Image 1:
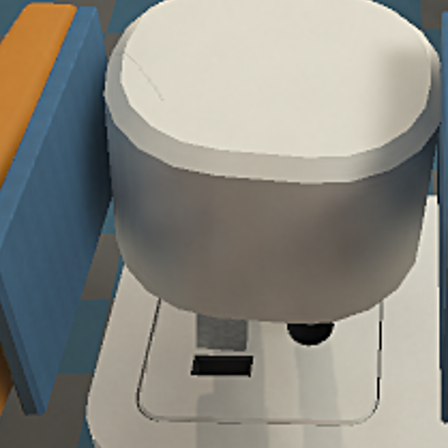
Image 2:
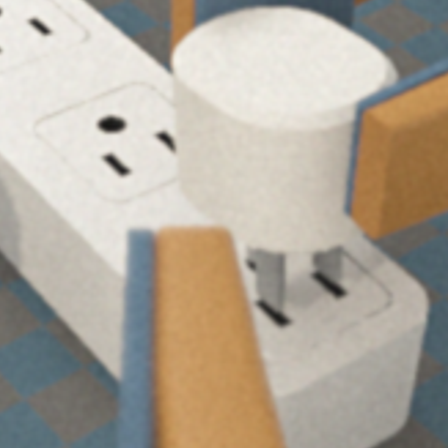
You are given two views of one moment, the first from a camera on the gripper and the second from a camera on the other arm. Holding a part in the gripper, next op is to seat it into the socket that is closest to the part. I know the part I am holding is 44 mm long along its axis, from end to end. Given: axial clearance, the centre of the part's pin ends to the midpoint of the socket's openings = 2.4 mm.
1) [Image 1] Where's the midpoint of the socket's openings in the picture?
(267, 324)
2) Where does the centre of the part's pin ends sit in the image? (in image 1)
(267, 307)
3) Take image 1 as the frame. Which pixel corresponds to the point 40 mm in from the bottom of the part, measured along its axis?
(277, 91)
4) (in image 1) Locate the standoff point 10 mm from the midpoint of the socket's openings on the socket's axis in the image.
(261, 277)
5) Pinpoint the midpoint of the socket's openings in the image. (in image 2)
(283, 281)
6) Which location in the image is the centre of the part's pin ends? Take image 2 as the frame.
(279, 273)
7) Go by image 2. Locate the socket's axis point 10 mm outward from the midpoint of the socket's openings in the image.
(287, 239)
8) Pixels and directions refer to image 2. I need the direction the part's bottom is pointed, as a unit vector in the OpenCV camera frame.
[0.04, 0.82, 0.57]
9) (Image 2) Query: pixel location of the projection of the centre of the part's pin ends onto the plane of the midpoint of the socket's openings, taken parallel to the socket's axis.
(278, 282)
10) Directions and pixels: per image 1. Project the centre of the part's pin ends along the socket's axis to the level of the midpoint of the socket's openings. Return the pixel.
(268, 318)
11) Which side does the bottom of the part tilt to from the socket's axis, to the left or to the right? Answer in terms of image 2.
right
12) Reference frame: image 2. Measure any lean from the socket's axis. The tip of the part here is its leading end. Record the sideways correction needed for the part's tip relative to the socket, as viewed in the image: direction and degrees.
Left, 4°
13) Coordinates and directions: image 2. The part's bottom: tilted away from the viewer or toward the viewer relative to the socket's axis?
toward
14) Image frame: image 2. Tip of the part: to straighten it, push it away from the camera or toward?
Away
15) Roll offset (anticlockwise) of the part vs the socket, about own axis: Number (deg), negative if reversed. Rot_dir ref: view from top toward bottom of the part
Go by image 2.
0
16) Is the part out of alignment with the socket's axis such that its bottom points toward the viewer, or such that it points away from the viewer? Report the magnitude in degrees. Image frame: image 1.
away, 1°
